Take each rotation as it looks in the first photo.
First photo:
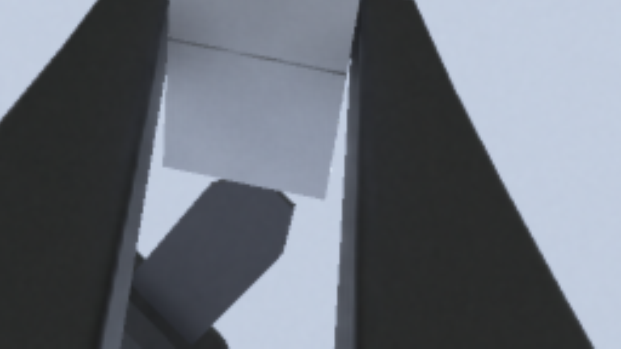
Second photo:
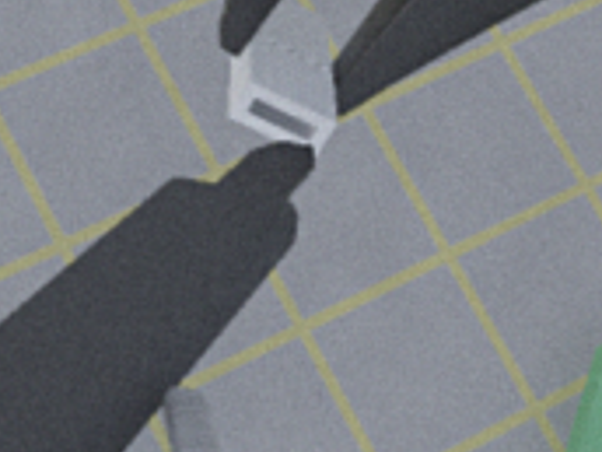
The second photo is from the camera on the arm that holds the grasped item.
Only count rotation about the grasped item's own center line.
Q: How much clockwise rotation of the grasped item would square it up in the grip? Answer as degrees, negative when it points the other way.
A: 4
